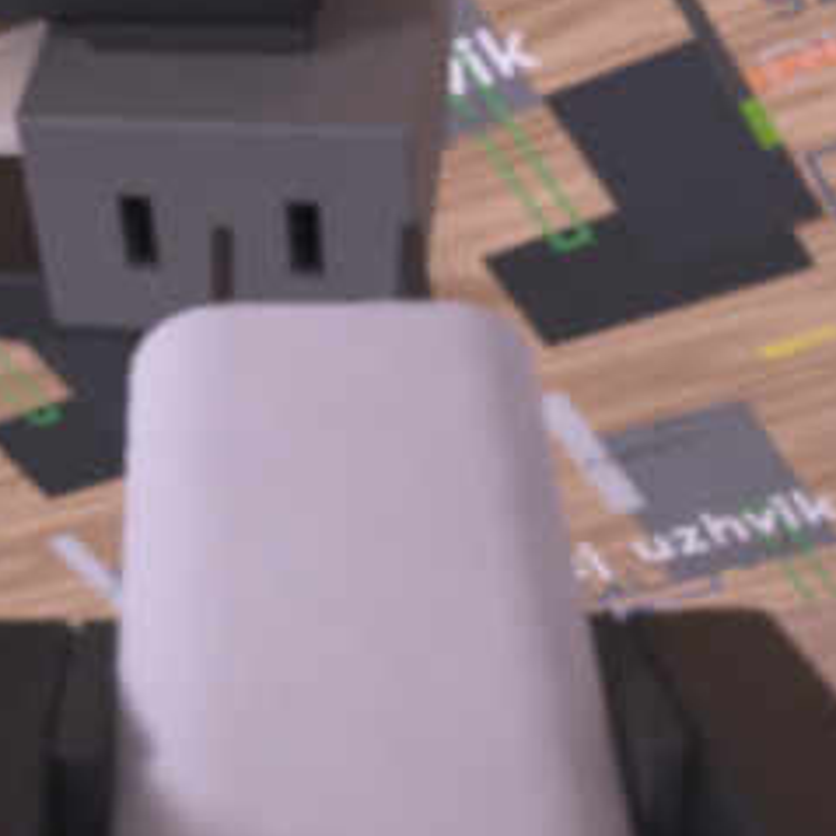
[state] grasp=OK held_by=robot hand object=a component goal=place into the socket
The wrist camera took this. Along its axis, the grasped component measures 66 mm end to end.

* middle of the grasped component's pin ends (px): (315, 257)
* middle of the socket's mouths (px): (221, 236)
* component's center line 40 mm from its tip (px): (350, 722)
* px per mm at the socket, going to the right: 13.3
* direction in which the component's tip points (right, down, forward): [-0.01, -0.63, 0.78]
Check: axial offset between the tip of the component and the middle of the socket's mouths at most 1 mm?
no
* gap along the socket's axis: 9 mm
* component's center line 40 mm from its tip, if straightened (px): (221, 760)
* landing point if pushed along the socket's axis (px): (331, 169)
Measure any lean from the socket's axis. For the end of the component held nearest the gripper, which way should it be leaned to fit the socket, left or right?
left
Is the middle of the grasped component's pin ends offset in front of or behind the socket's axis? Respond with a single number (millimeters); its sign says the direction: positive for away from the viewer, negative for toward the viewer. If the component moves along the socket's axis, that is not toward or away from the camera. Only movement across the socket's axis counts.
-9
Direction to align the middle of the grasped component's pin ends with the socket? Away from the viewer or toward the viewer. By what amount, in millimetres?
away, 9 mm
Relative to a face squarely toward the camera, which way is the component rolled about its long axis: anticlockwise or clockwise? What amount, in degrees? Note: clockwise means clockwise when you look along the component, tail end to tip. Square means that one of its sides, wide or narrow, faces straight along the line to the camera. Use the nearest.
clockwise, 5 deg
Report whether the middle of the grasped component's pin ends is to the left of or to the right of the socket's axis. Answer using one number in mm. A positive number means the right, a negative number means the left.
7
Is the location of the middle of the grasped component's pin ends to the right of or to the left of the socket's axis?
right
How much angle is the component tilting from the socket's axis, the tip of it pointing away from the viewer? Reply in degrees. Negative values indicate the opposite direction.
7
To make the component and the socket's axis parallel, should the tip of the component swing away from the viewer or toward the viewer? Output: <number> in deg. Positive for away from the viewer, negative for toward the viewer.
-7
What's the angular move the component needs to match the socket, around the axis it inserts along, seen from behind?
4 degrees counterclockwise
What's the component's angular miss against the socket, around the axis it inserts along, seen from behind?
4 degrees clockwise
